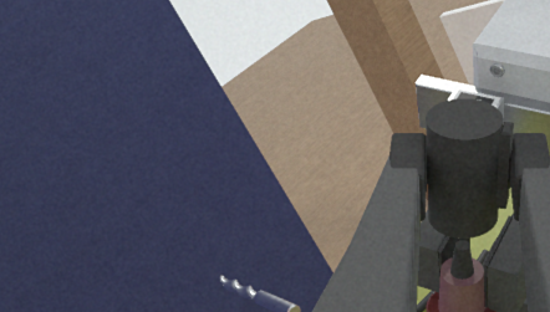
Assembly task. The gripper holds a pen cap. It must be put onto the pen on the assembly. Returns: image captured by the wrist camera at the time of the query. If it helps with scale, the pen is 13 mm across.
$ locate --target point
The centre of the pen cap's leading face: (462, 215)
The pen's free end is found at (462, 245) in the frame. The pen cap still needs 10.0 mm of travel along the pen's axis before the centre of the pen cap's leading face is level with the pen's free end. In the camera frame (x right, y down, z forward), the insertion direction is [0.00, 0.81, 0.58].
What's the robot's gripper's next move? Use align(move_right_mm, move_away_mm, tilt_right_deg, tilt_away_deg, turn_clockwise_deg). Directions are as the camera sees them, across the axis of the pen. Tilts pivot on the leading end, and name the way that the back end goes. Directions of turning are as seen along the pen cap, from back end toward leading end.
align(0.0, 0.0, 0, 0, 0)
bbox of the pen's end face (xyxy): [455, 240, 469, 250]
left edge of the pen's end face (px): (455, 245)
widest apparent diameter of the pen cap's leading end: 70 px
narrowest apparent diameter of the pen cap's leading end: 45 px
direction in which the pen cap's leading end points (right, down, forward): [0.00, 0.81, 0.58]
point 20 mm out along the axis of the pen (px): (463, 184)
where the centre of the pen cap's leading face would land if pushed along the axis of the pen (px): (462, 245)
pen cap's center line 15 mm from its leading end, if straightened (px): (463, 168)
